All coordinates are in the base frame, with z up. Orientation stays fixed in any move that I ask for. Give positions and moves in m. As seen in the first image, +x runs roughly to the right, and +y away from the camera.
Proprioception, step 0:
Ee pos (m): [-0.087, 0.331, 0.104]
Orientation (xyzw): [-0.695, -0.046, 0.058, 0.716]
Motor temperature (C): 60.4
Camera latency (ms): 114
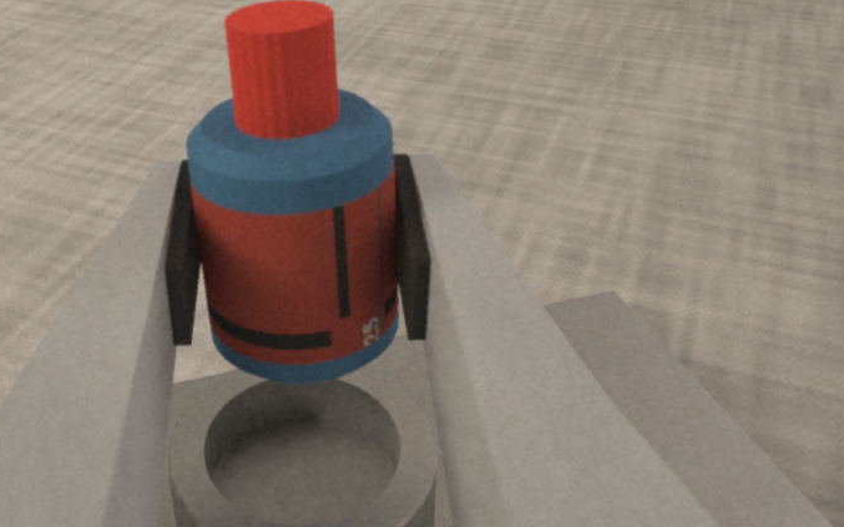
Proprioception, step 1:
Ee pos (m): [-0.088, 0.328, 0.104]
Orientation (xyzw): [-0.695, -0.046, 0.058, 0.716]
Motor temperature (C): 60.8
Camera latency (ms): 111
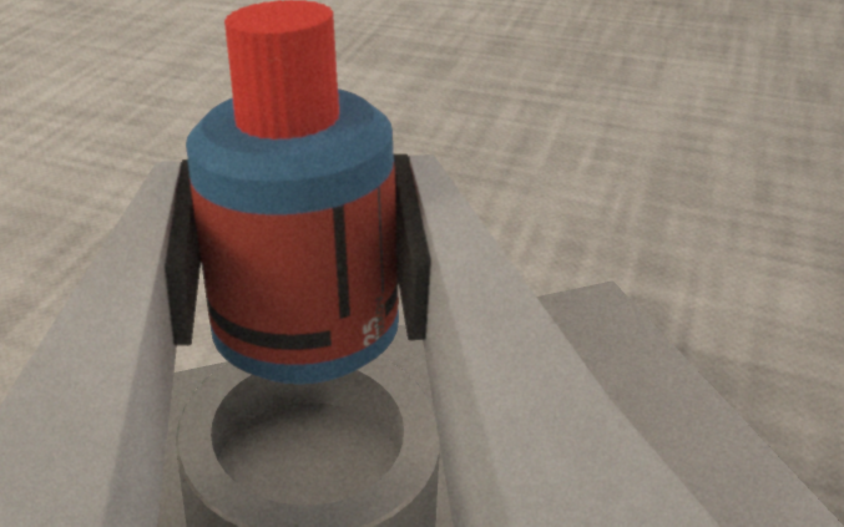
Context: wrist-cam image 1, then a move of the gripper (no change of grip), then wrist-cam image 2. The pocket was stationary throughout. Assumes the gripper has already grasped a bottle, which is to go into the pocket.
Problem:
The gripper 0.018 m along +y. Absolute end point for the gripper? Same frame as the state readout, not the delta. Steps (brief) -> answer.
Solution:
Now at [-0.088, 0.328, 0.104]
Move by [0.000, 0.018, 0.000]
x: -0.088 + 0.000 = -0.088
y: 0.328 + 0.018 = 0.346
z: 0.104 + 0.000 = 0.104
Answer: [-0.088, 0.346, 0.104]
